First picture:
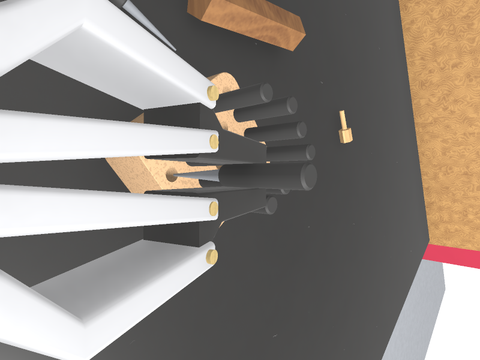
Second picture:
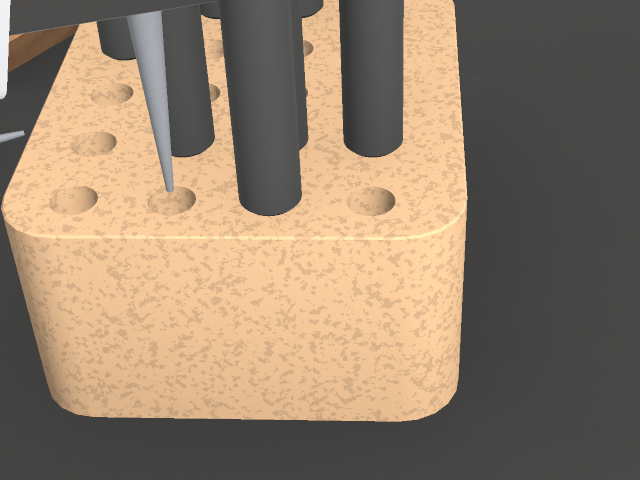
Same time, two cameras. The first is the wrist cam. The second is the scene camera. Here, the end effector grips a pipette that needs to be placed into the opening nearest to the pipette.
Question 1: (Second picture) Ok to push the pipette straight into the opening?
Yes. It's lined up and straight, so slide it straight in.
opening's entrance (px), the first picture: (171, 174)
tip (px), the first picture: (174, 175)
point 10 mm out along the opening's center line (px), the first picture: (182, 174)
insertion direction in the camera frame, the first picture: [-0.72, -0.02, 0.70]
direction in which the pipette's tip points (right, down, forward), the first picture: [-0.72, -0.02, 0.70]
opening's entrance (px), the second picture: (171, 200)
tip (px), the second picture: (170, 189)
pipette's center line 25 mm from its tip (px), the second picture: (151, 62)
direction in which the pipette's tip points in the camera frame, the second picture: [0.04, 0.78, 0.63]
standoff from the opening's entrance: 2 mm
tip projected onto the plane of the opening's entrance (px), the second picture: (171, 200)
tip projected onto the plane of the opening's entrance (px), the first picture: (171, 174)
